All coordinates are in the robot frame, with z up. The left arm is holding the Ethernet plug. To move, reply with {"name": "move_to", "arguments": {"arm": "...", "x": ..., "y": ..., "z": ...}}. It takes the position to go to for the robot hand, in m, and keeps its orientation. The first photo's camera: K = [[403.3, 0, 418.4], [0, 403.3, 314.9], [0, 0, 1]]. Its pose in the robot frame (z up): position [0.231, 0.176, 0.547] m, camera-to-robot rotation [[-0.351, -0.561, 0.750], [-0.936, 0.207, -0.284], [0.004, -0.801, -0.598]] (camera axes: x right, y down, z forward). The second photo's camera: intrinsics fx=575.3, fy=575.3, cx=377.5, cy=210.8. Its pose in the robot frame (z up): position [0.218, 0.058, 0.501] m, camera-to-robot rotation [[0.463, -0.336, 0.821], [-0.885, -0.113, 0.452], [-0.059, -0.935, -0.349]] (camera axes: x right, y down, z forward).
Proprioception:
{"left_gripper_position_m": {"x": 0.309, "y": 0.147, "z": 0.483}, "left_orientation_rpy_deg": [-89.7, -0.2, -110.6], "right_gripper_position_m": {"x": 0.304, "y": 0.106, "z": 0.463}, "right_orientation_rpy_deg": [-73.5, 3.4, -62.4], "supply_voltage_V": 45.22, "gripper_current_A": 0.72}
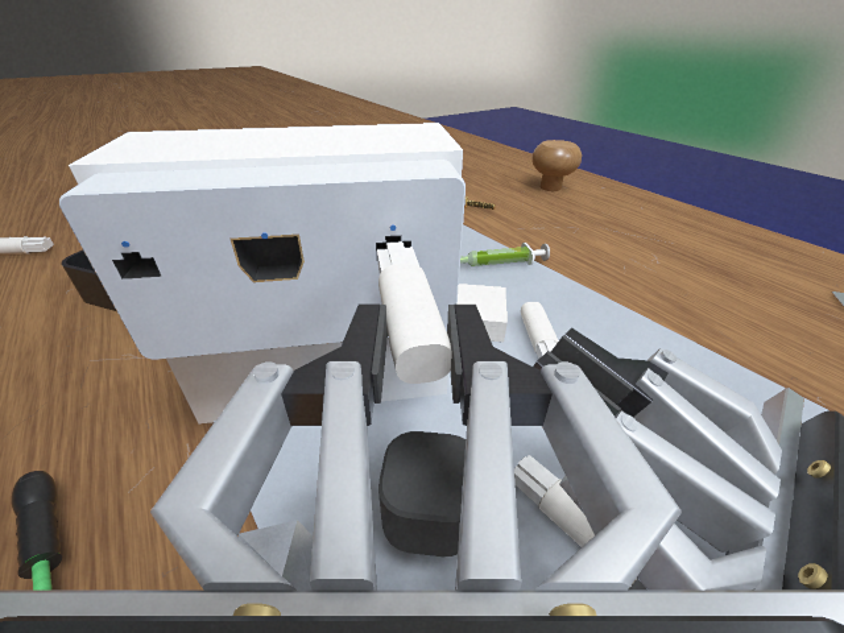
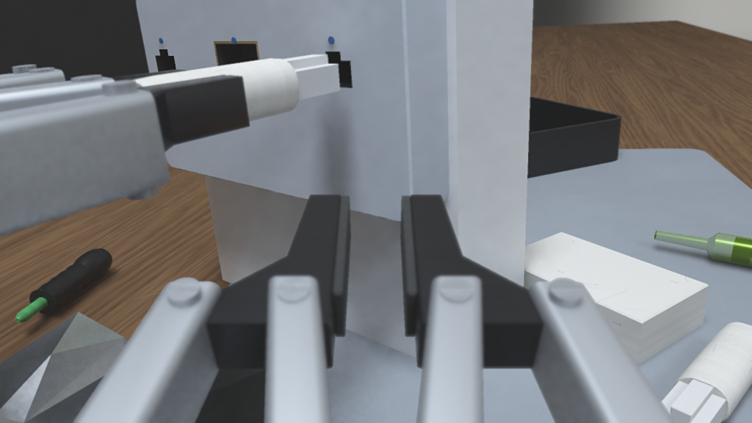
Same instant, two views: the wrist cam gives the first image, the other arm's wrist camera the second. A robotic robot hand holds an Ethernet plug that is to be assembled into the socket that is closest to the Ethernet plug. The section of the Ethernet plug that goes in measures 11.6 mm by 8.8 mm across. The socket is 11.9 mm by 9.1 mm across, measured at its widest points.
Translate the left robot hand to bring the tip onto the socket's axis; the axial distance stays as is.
{"name": "move_to", "arguments": {"arm": "left", "x": 0.309, "y": 0.147, "z": 0.483}}
